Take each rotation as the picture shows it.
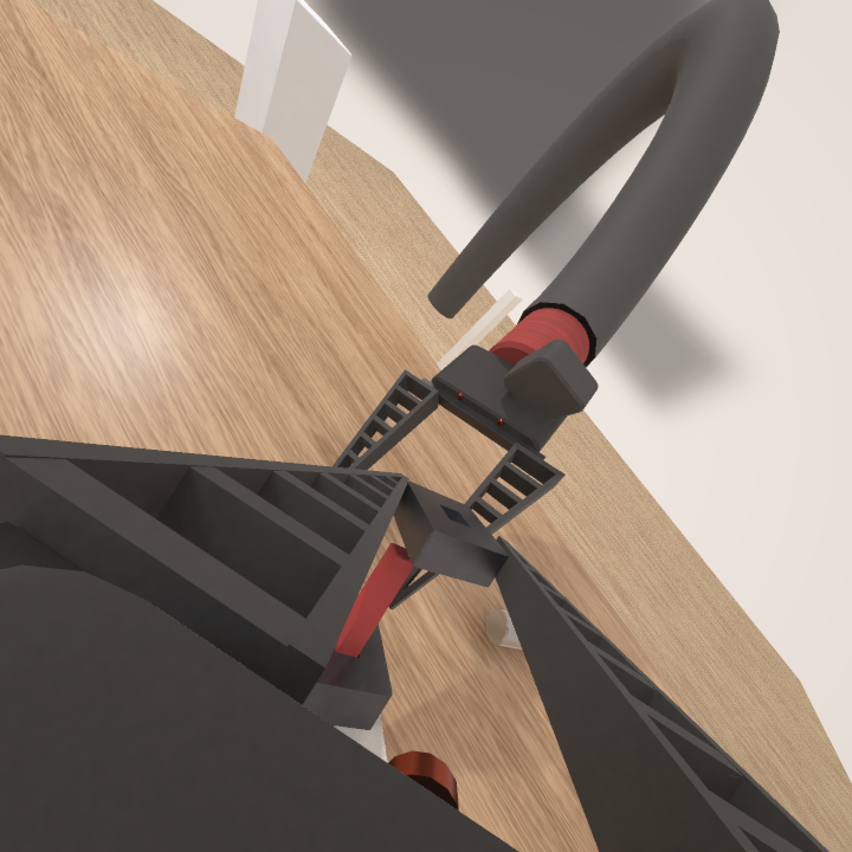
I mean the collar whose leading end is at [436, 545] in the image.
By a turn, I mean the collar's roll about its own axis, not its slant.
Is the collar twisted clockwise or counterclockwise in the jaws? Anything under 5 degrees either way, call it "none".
Counterclockwise
